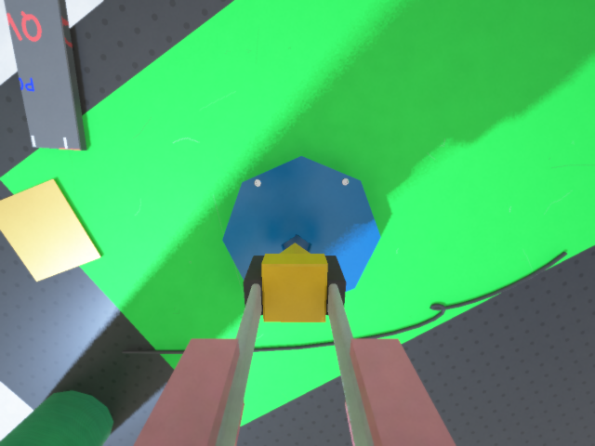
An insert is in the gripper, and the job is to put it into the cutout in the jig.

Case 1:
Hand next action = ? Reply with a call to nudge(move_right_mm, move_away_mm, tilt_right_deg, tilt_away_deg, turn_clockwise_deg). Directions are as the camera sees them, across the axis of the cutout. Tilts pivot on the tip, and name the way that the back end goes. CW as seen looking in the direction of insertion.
nudge(1.6, 1.7, 1, 1, -1)
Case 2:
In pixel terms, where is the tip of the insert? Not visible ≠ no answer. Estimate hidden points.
[295, 257]
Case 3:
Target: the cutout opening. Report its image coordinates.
[296, 249]
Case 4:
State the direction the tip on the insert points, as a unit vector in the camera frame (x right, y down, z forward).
[0.01, -0.23, 0.97]
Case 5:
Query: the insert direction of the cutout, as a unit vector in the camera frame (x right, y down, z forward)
[-0.02, -0.24, 0.97]
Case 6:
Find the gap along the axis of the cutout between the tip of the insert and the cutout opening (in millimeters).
20.2
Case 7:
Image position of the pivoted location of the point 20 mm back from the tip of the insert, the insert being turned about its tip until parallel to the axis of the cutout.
[295, 270]
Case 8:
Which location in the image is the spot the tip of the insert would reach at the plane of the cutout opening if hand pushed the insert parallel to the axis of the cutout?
[294, 247]
